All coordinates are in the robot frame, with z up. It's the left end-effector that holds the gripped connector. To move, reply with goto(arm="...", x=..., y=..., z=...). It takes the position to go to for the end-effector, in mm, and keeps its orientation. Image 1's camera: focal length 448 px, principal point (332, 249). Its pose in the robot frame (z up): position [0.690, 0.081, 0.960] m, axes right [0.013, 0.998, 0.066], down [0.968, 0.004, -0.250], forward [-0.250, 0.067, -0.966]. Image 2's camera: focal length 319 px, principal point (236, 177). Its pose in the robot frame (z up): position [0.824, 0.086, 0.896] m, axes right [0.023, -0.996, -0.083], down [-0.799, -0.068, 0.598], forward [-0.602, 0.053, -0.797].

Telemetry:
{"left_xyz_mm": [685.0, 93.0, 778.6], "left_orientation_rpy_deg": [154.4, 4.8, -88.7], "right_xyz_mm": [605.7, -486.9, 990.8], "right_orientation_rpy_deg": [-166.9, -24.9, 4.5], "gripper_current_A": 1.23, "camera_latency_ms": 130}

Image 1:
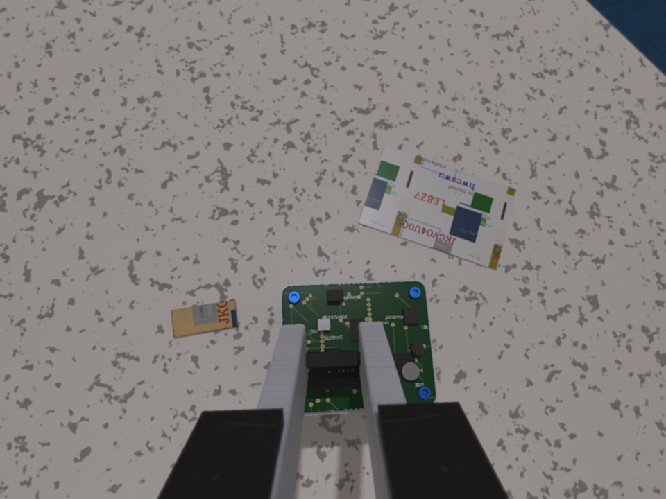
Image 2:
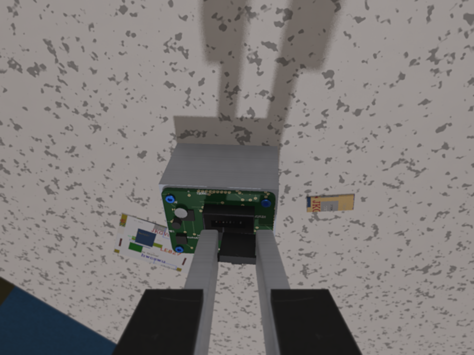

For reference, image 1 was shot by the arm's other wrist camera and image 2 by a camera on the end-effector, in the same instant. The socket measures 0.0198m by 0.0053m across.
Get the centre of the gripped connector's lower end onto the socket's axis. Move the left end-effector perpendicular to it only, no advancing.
goto(arm="left", x=690.7, y=100.0, z=778.6)

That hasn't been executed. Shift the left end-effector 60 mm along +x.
goto(arm="left", x=745.0, y=93.0, z=778.6)
